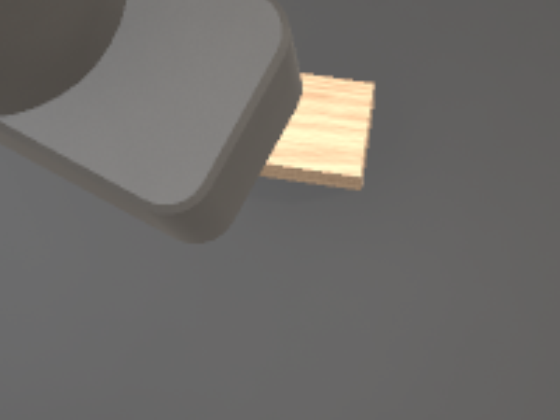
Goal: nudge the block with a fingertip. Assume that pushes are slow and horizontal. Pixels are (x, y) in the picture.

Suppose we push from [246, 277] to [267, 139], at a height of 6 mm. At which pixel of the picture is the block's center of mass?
[307, 129]

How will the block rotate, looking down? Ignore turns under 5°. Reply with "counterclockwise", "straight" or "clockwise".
clockwise
